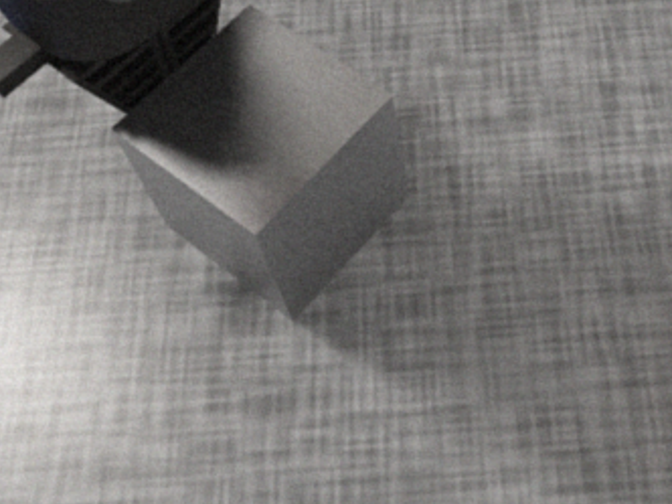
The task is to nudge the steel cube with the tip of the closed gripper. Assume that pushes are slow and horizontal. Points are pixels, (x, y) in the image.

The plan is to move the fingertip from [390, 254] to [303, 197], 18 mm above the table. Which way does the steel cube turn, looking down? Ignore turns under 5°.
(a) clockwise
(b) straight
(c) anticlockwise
b
